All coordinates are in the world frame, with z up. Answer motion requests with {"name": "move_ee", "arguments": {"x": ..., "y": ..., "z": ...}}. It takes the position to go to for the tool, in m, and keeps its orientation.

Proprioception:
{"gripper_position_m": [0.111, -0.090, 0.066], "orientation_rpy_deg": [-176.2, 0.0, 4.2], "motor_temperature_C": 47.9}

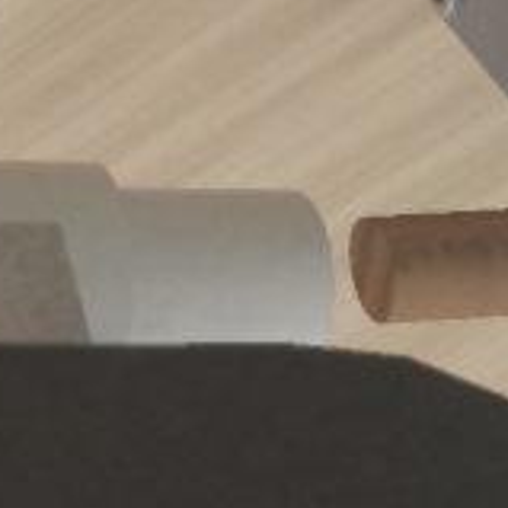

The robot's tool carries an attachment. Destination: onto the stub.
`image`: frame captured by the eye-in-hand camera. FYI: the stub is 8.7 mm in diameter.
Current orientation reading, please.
[-176.2, 0.0, 4.2]
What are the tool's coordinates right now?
[0.111, -0.090, 0.066]
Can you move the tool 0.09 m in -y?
{"name": "move_ee", "arguments": {"x": 0.111, "y": -0.180, "z": 0.066}}
